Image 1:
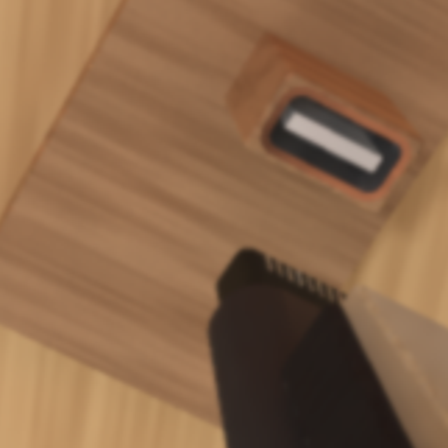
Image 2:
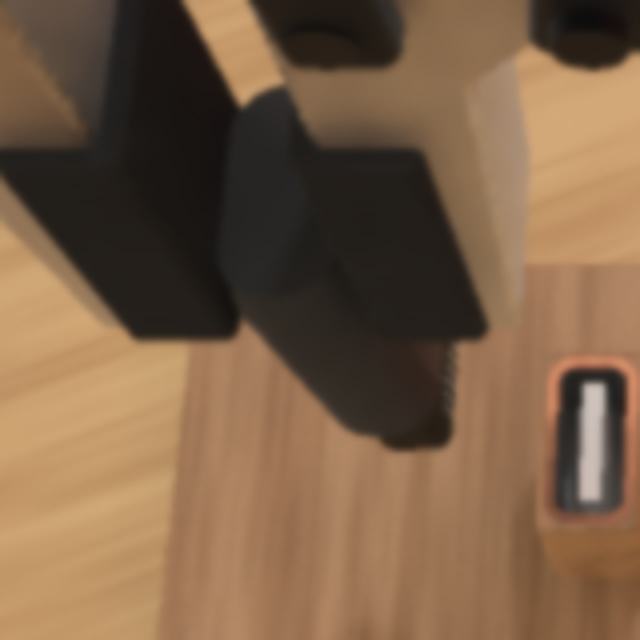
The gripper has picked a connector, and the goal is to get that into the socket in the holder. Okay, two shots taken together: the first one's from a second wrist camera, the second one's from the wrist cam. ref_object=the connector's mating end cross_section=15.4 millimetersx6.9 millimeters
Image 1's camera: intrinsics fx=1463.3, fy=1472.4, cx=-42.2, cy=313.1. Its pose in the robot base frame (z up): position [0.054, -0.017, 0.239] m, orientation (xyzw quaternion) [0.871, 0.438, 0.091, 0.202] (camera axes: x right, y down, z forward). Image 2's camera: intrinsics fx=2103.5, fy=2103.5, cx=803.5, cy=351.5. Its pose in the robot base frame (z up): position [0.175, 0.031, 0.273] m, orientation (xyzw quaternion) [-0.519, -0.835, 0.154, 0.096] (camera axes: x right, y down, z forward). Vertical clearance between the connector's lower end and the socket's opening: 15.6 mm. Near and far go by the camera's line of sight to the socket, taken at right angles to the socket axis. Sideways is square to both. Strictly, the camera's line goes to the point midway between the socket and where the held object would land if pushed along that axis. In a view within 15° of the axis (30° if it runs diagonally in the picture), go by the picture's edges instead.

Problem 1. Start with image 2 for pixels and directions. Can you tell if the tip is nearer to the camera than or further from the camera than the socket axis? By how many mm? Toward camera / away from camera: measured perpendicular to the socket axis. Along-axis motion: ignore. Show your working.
Image 2: tip at (421, 374), socket at (591, 439)
Image 1: tip at (284, 294), socket at (335, 144)
Let g be the gap along the axis, d the offset away from image 2's camera, and s the offset to the right in image 2
s ≈ -12.8 mm
In image 2 it looks 10.4 mm out along the axis: 0.33 g + 0.94 d + 0.09 s = 10.4
In image 1 it looks 11.1 mm out along the axis: 0.39 g - 0.59 d - 0.7 s = 11.1
Solving: g = 15.7 mm, d = 6.8 mm
Answer: 6.8 mm further
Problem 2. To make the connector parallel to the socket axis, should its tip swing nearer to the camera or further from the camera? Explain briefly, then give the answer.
If it were straight, the connector would be seen about 23° from end-on
It's seen about 26° from end-on
Its tail end leans 26 - 23 = 3° further from the camera, so its tip points nearer to the camera
Answer: Further
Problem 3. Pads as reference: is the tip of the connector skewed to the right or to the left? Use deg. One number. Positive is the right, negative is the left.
5
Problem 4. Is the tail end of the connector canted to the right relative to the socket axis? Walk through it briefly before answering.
Tip at (421, 374)
30 mm back along its center line: (325, 244)
If it were straight, that would be at (358, 244)
The difference has a component of 31.8 px to the left
At about 12.6 px/mm, that's 31.8 / 12.6 = 2.5 mm
Its tail end leans asin(2.5 / 30) = 5° that way, so its tip points to the right
Answer: No
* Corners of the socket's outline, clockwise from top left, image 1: (295, 89), (407, 148), (373, 198), (263, 141)
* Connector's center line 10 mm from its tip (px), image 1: (296, 340)
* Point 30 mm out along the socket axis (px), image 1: (399, 243)
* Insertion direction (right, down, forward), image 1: [0.02, -0.43, 0.90]
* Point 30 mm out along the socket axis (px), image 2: (558, 330)
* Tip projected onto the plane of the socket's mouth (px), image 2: (448, 427)
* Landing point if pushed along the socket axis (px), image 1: (261, 240)
